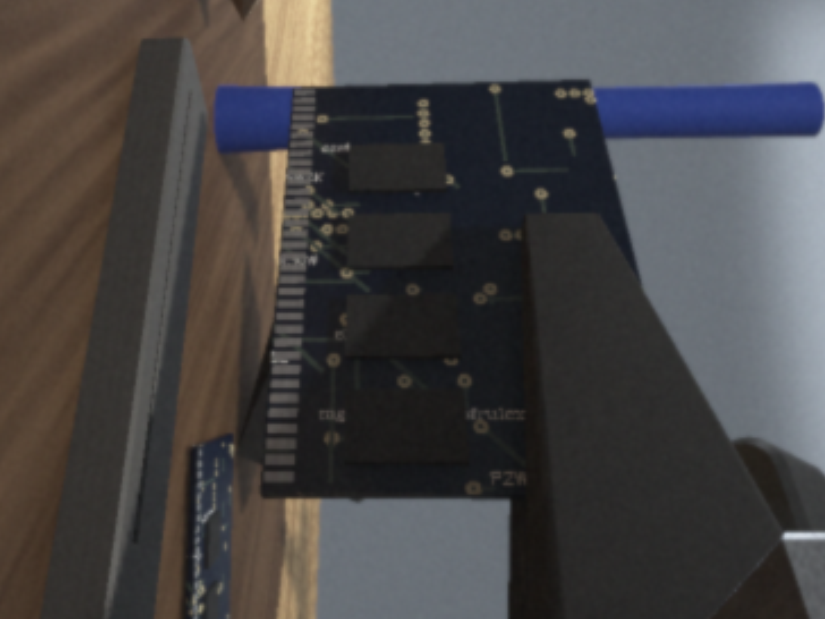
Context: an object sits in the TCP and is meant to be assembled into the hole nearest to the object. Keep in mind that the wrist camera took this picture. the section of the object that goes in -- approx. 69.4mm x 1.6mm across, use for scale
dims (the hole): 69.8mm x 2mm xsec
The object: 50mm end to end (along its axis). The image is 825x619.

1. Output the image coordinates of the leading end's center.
(279, 255)
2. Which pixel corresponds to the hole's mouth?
(167, 281)
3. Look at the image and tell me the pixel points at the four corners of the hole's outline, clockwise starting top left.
(189, 92), (191, 100), (138, 534), (134, 530)
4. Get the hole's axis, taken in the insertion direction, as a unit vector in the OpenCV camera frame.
[-1.00, 0.02, 0.04]
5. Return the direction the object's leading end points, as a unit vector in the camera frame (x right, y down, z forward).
[-1.00, 0.02, 0.07]
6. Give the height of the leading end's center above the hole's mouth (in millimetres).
16.3 mm
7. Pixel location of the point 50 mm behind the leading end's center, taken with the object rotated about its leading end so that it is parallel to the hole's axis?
(626, 251)
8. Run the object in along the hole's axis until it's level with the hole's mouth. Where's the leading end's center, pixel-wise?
(168, 256)
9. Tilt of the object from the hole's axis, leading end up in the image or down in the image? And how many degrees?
0 deg
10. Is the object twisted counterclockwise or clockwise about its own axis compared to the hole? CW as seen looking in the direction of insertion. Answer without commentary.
Clockwise
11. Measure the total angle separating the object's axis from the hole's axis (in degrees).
2 deg
